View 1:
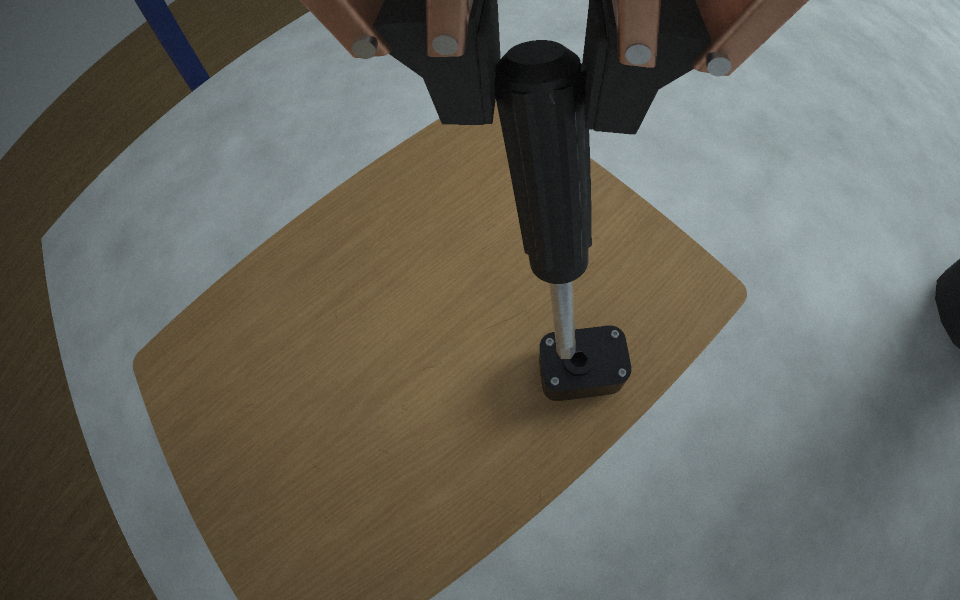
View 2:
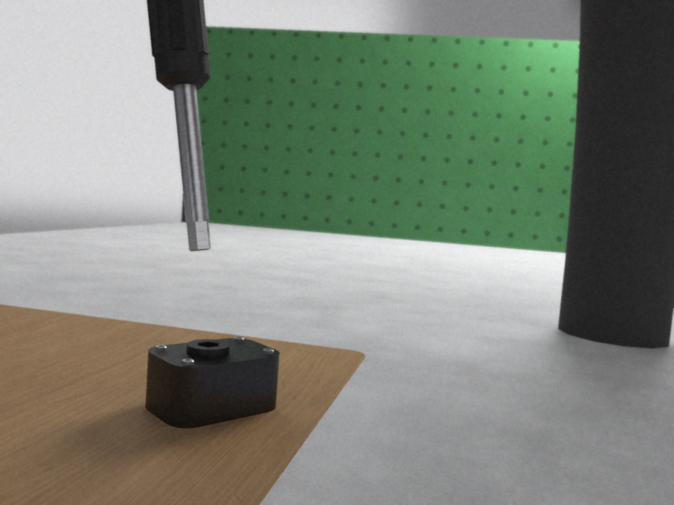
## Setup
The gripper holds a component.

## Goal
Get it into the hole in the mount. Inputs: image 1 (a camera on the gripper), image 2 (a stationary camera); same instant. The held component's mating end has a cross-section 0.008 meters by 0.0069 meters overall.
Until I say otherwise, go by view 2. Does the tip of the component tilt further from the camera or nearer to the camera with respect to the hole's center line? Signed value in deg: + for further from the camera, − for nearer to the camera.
-7
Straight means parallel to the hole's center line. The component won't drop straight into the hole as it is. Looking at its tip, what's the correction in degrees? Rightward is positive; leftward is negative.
-9°
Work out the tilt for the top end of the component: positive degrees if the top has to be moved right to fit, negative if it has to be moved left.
+9°
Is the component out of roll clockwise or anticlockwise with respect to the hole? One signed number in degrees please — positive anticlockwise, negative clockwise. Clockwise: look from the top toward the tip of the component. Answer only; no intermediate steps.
-10
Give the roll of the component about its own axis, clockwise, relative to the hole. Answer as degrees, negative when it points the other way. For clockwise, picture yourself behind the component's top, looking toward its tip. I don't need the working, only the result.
10
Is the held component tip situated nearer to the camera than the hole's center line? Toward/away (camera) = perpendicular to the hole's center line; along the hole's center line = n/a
Yes
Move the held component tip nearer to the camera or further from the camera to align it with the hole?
Further
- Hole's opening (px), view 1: (578, 359)
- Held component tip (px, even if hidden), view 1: (566, 352)
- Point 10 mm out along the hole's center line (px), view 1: (580, 352)
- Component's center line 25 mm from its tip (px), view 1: (563, 320)
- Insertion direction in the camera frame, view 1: [0.09, 0.44, 0.90]
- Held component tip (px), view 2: (200, 250)
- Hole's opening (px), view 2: (208, 344)
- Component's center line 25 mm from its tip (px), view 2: (193, 179)
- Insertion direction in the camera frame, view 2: [-0.08, 0.99, 0.09]
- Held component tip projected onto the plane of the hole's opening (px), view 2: (194, 352)
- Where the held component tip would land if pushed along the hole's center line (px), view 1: (561, 376)
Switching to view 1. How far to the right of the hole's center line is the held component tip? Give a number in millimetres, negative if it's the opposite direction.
-6.5
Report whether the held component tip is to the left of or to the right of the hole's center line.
Left
